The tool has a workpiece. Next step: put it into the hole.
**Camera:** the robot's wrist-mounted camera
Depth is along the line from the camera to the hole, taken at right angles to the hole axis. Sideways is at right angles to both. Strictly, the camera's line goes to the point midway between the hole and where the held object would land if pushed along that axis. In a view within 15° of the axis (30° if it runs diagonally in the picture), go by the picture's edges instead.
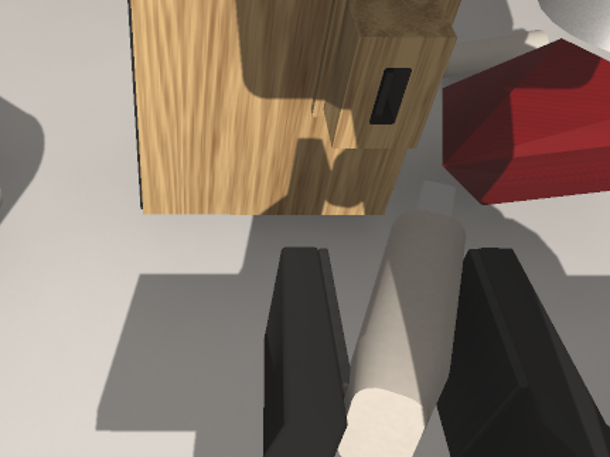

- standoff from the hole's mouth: 36 mm

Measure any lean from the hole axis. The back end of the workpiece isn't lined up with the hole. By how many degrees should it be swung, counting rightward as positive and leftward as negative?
+13.2°

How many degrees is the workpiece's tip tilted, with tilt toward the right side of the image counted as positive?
13.2°
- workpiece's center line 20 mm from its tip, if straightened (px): (464, 329)
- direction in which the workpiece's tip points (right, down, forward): [0.39, -0.55, 0.74]

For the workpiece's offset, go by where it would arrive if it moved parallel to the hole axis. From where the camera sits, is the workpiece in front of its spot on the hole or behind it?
in front
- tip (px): (428, 218)

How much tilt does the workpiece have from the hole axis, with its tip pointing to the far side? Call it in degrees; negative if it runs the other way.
24.2

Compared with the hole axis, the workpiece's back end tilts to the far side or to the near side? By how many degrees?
24.2° to the near side
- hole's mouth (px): (389, 97)
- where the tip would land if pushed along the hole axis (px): (382, 78)
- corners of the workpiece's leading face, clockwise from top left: (424, 178), (456, 186), (431, 255), (402, 247)
